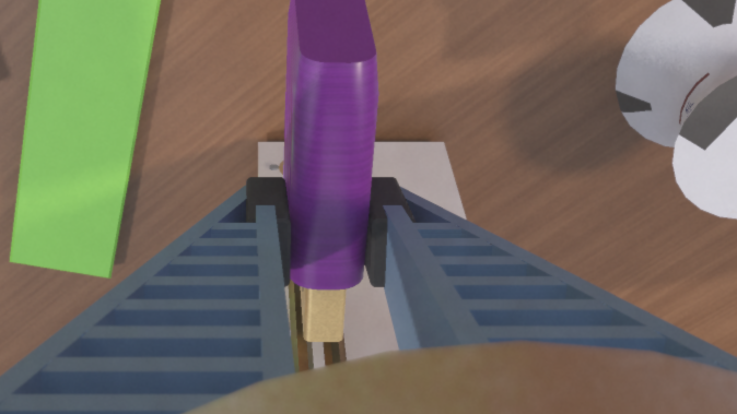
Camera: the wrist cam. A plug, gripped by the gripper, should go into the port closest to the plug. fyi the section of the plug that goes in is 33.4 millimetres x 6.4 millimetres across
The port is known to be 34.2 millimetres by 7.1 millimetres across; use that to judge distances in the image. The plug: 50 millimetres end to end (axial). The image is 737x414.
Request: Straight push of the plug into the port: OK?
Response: Yes. It's lined up and straight, so guide it straight in.
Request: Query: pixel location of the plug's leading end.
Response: [317, 279]
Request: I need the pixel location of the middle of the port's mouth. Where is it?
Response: [315, 318]
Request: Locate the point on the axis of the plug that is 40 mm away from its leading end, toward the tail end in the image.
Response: [329, 72]
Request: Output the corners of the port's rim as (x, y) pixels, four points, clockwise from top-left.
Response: [292, 261], [329, 261], [342, 384], [299, 384]
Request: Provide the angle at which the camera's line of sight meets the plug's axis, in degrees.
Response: 53°
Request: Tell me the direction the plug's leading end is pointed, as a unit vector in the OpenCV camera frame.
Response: [-0.01, 0.83, 0.56]
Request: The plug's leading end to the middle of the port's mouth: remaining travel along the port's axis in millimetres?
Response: 8.9 mm
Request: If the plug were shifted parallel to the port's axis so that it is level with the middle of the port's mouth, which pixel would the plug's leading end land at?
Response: [316, 319]
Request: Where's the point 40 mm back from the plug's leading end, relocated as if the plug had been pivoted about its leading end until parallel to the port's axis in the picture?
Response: [327, 72]
